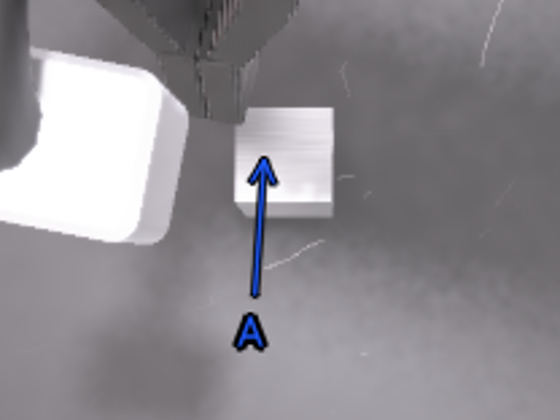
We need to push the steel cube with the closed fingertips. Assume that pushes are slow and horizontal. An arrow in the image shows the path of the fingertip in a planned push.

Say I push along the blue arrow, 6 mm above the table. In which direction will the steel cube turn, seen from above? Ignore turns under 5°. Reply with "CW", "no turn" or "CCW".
CW
